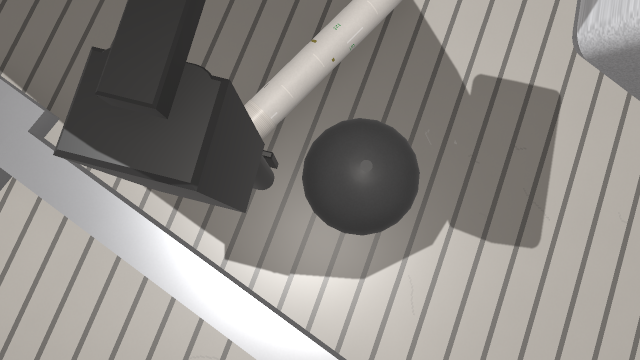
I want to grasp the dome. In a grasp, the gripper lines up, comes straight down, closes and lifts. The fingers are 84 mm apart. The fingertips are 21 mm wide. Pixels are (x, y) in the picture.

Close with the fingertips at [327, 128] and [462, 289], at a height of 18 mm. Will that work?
No
